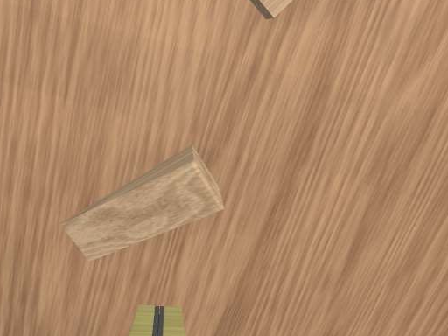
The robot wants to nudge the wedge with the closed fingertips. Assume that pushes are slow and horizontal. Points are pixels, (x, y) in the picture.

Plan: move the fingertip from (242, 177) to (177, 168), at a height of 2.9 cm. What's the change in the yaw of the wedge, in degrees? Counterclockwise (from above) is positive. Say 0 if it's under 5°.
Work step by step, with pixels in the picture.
In the picture, it goes mostly left.
The center of mass is at (156, 201). Projected to the push's height, it's at (154, 211).
The push's line passes above the center of mass.
Pushing left, above the center of mass, turns it counterclockwise.
Answer: 19
